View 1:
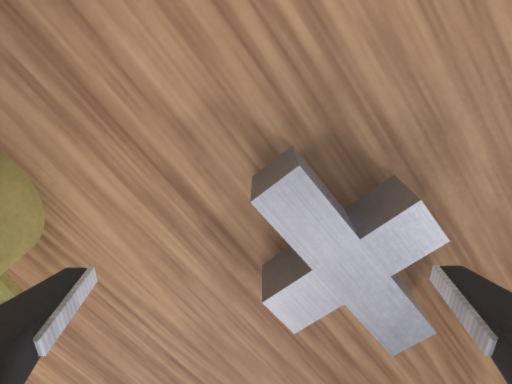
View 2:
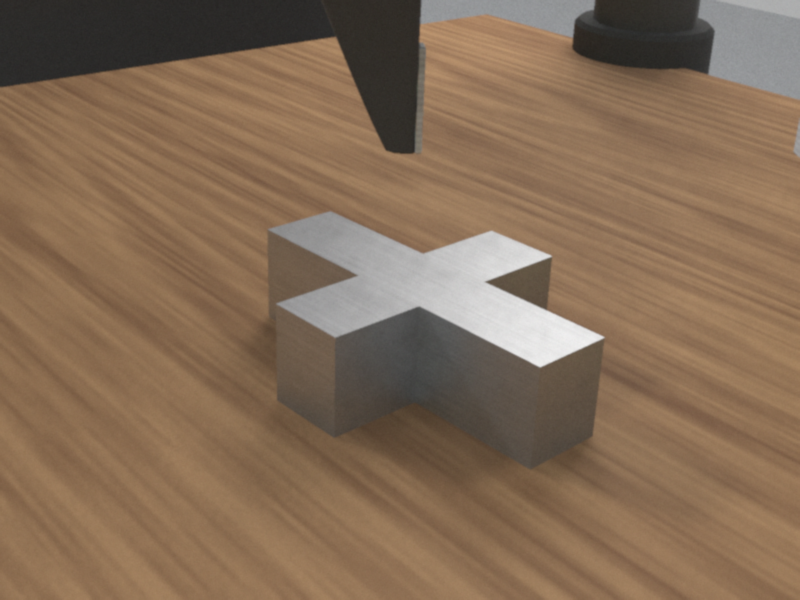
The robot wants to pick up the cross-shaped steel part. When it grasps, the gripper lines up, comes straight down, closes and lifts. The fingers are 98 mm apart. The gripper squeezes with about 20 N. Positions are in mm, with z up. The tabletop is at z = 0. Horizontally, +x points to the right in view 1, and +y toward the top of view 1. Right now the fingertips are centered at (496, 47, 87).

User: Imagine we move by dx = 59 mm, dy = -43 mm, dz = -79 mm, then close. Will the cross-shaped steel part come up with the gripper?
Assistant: Yes.

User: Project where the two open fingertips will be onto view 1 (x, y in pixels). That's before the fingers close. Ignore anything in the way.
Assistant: (278, 250) and (455, 249)

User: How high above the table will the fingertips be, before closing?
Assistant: 8 mm

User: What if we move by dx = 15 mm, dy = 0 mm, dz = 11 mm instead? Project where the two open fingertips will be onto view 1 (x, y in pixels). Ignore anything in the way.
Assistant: (135, 299) and (508, 297)

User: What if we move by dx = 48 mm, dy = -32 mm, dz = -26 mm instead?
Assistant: (259, 299) and (506, 298)

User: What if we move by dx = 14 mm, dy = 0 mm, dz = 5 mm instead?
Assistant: (138, 285) and (490, 283)

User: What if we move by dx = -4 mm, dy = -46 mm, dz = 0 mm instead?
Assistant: (109, 382) and (392, 382)
